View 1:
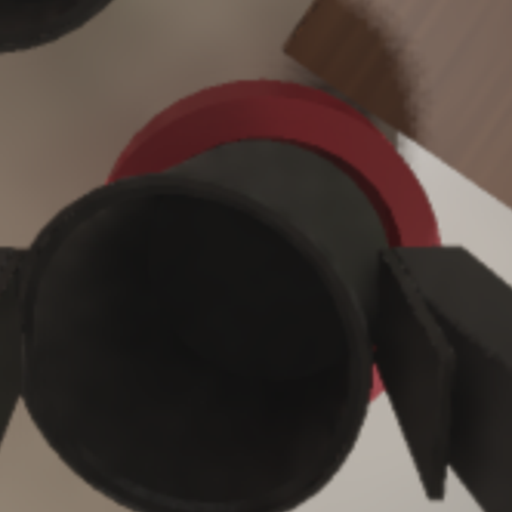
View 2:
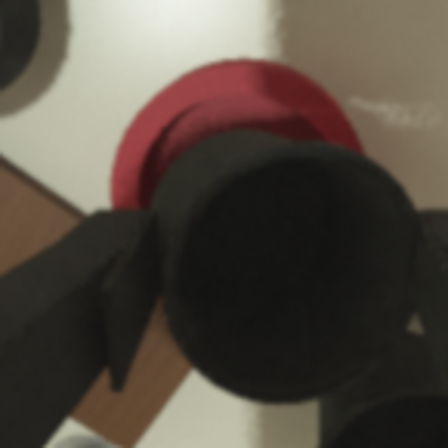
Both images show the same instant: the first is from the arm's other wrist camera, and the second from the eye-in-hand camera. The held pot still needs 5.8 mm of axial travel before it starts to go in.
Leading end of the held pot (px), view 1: (263, 266)
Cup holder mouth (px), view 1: (264, 276)
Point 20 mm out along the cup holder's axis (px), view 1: (272, 324)
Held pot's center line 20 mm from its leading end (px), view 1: (220, 315)
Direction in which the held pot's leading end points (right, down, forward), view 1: [0.32, -0.16, 0.93]
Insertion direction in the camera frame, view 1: [0.00, -0.15, 0.99]
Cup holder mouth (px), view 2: (239, 197)
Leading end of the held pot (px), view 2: (240, 222)
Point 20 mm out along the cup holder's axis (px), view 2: (234, 226)
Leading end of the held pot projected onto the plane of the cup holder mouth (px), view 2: (242, 213)
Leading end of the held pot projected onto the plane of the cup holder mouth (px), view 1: (261, 254)

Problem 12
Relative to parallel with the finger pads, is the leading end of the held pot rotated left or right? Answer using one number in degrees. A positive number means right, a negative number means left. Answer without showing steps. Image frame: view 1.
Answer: 18

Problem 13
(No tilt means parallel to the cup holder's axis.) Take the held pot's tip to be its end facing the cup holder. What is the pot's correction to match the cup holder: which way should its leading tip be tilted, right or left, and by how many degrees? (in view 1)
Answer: Left, 18 degrees

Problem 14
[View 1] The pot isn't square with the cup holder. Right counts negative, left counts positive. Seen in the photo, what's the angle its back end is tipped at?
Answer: 18°

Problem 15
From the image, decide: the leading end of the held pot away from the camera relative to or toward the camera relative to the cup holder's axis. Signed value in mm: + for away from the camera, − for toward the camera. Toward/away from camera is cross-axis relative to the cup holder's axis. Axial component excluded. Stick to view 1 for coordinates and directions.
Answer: -3.5

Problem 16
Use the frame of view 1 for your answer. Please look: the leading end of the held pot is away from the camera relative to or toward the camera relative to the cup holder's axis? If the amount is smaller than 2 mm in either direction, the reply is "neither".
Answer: Toward

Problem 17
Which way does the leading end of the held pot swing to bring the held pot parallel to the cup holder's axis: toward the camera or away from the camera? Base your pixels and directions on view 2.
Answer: Toward

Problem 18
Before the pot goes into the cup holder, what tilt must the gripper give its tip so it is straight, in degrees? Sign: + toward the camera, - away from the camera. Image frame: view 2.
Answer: +5°
